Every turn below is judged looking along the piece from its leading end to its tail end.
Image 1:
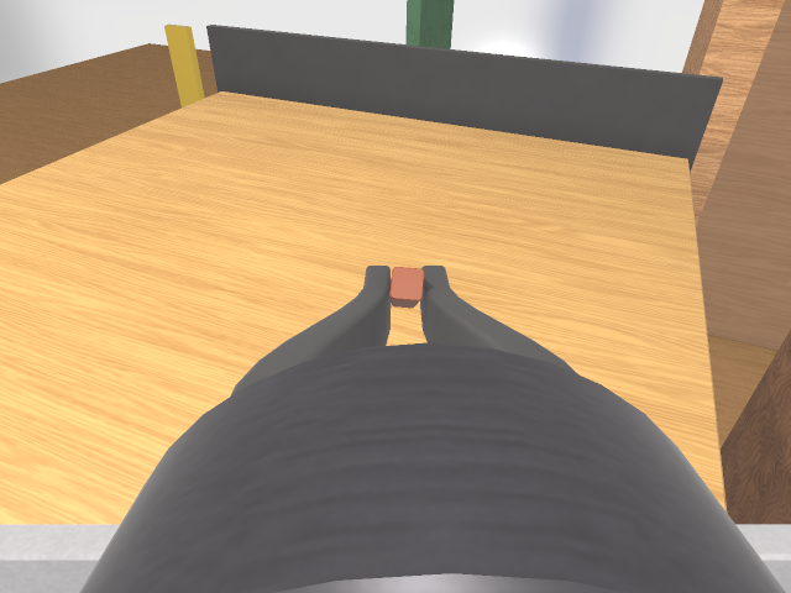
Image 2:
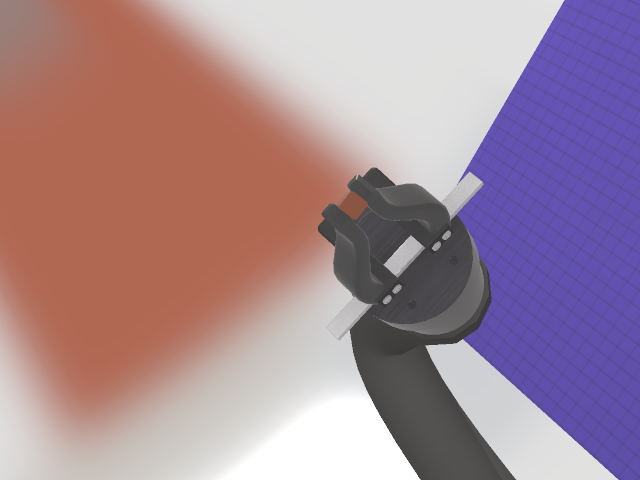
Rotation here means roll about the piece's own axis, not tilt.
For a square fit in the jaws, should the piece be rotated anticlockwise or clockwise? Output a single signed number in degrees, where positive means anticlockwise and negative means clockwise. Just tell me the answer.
-5
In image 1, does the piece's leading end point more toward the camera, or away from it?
Away
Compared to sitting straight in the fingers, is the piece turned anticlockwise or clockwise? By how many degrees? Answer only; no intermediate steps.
5° anticlockwise
